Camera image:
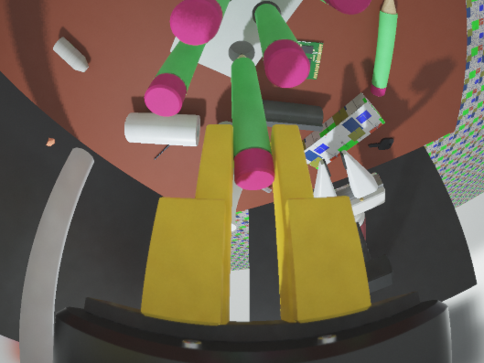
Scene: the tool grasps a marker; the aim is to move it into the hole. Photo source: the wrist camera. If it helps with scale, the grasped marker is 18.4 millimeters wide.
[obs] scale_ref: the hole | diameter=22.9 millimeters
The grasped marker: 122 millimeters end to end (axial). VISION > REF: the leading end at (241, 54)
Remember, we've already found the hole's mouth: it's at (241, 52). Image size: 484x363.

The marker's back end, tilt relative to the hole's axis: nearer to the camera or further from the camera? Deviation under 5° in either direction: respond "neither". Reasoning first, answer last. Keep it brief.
If it were straight, the marker would be seen about 23° from end-on
It's seen about 26° from end-on
Its back end leans 26 - 23 = 3° further from the camera, so its leading end points nearer to the camera
Answer: neither
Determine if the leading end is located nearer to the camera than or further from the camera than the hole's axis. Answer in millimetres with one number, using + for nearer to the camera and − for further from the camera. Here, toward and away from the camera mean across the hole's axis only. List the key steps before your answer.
Leading end at (241, 54), hole at (241, 52)
Gap along the axis ≈ 2.1 mm
Pushed straight in, it lands at (241, 53)
Its miss has a component of 0.5 px further from the camera
Scale that way ≈ 1.05 px/mm
Offset = 0.5 / 1.05 = 0.5 mm
Answer: -0.5
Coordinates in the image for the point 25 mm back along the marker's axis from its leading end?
(243, 68)
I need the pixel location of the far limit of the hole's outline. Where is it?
(241, 64)
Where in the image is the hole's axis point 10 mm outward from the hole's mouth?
(241, 57)
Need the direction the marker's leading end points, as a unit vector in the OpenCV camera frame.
[-0.06, -0.78, 0.62]
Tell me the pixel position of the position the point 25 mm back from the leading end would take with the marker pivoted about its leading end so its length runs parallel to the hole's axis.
(241, 67)
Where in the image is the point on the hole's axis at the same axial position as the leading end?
(241, 53)
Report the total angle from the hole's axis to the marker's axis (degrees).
4°
